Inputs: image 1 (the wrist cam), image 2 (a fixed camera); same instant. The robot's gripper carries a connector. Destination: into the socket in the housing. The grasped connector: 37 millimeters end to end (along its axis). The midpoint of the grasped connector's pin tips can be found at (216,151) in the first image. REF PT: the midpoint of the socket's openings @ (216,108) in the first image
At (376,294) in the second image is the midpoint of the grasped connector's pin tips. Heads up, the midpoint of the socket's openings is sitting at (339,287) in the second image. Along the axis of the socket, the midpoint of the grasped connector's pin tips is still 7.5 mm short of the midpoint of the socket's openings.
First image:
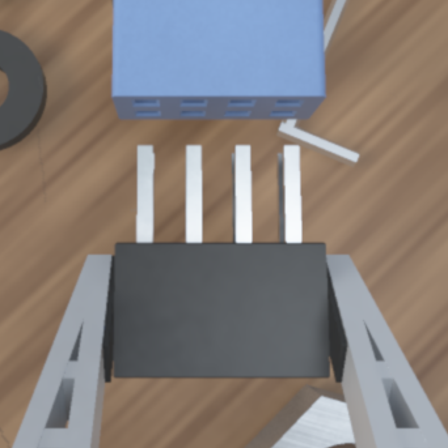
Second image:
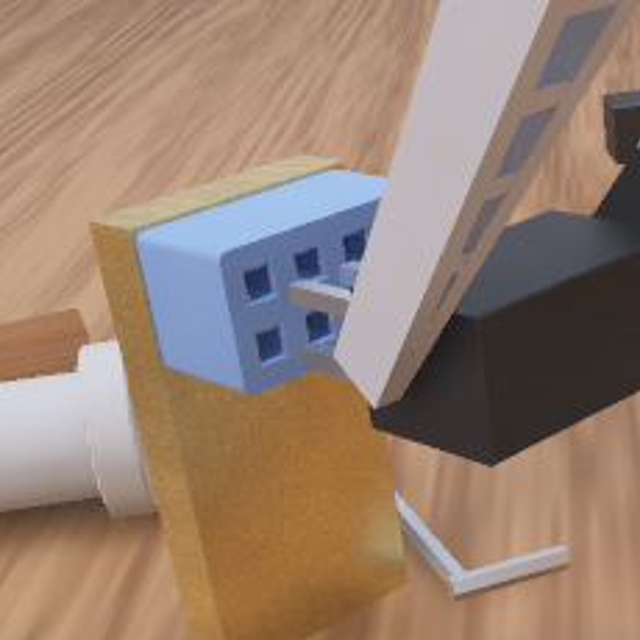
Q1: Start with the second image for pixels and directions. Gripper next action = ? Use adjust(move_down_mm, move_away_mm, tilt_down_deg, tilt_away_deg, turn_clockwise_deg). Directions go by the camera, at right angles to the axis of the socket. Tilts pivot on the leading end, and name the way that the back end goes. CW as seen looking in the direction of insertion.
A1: adjust(0.2, 0.1, 0, 0, 0)
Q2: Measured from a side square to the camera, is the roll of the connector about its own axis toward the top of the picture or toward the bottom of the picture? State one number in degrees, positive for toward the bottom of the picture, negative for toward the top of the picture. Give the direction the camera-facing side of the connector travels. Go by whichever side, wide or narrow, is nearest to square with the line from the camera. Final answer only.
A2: 27.1
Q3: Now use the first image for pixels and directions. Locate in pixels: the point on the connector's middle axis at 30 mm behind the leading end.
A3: (218,330)
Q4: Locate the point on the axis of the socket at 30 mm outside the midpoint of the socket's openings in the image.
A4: (217,284)
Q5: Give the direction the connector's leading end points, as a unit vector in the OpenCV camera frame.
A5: [0.00, -0.99, 0.16]
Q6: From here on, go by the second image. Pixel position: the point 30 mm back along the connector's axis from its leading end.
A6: (546,335)
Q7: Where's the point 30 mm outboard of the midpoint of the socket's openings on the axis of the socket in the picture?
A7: (500,326)
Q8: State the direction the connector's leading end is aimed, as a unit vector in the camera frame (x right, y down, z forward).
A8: [-0.72, -0.30, 0.63]
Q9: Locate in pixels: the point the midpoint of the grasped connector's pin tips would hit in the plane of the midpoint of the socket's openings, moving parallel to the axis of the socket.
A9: (338,285)
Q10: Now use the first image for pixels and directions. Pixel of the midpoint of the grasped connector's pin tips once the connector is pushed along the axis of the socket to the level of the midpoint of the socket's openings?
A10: (216,108)
